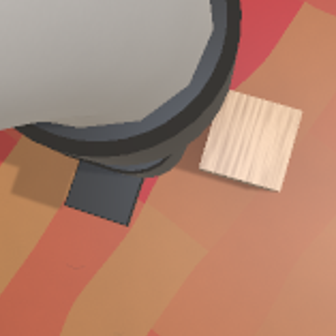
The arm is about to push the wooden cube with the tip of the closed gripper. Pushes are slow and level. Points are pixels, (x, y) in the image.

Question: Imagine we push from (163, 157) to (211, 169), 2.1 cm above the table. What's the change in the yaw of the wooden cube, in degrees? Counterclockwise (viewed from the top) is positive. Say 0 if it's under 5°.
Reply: 11
